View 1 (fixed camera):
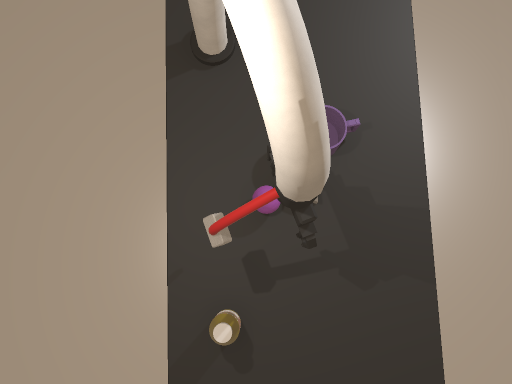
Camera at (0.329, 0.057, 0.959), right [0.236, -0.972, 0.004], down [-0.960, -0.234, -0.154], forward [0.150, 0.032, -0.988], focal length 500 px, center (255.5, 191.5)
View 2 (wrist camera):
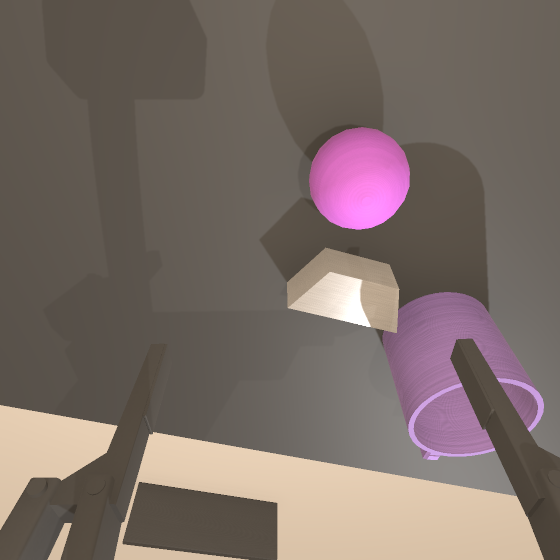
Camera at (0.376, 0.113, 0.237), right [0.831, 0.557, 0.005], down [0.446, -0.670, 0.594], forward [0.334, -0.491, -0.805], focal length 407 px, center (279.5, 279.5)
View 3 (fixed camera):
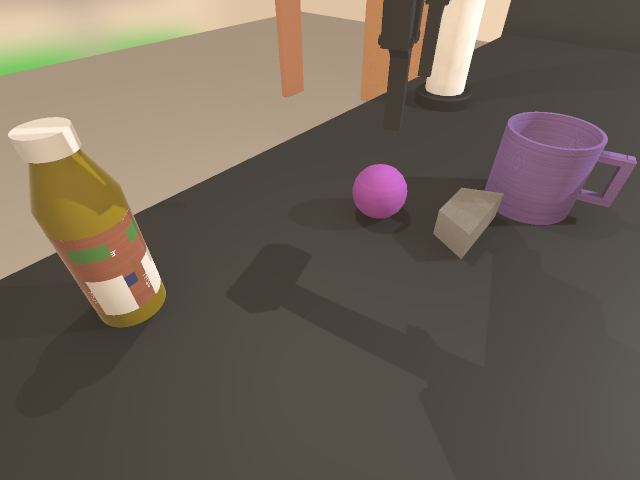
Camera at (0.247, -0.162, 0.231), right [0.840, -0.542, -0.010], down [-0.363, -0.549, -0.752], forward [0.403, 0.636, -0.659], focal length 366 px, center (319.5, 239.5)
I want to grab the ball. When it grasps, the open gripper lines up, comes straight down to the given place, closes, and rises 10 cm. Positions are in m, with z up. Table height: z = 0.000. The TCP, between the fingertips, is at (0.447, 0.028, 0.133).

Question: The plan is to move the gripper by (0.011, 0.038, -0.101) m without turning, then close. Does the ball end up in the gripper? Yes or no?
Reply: Yes

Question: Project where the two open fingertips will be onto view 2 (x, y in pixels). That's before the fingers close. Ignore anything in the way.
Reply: (260, 179) and (456, 175)
